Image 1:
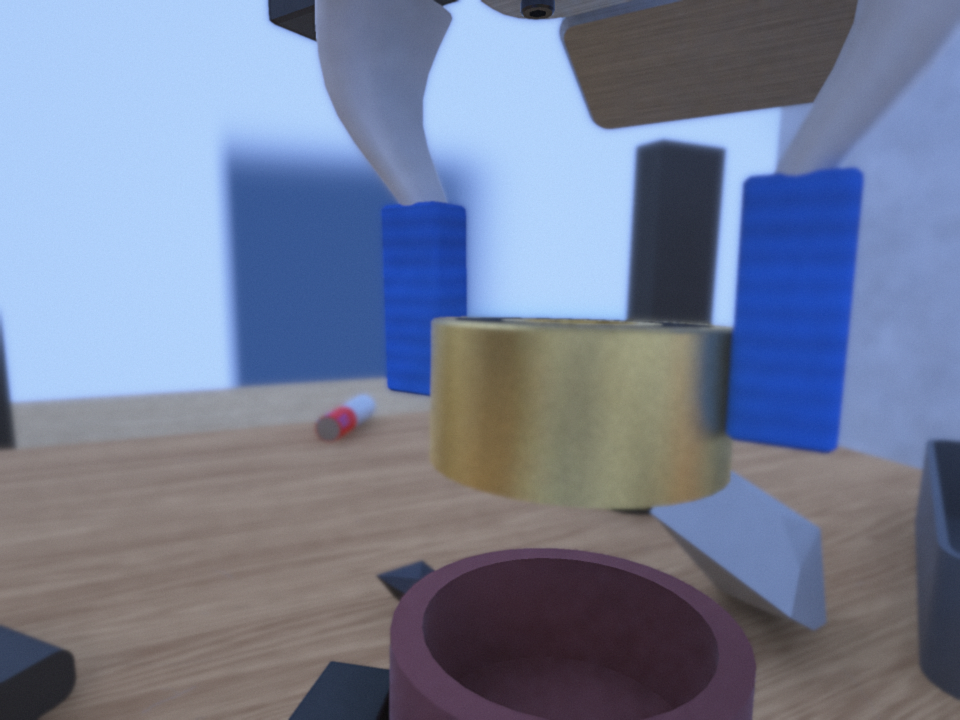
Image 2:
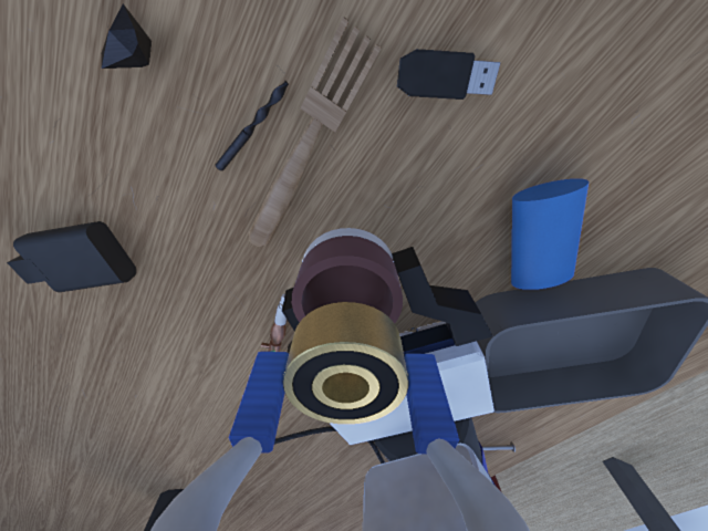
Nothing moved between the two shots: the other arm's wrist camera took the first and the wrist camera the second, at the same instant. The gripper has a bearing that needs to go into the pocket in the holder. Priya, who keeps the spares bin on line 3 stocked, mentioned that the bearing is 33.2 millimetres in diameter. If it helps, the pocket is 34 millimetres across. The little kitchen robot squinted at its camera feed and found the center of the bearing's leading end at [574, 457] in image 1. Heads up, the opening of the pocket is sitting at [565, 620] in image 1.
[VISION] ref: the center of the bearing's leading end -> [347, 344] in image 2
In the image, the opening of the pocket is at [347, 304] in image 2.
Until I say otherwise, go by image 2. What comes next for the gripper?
It's lined up and straight, so guide it straight in.
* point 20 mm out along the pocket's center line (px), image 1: [572, 456]
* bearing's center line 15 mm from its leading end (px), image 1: [579, 326]
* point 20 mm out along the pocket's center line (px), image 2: [346, 344]
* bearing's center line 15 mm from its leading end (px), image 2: [345, 386]
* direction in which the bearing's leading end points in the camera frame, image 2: [0.00, -0.50, 0.86]
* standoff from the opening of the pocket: 20.0 mm
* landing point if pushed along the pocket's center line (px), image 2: [348, 304]
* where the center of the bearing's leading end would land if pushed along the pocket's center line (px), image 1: [567, 621]
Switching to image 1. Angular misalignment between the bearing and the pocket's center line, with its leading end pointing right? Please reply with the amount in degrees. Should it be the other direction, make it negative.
0
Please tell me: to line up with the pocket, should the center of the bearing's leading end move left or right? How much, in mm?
left, 0.3 mm
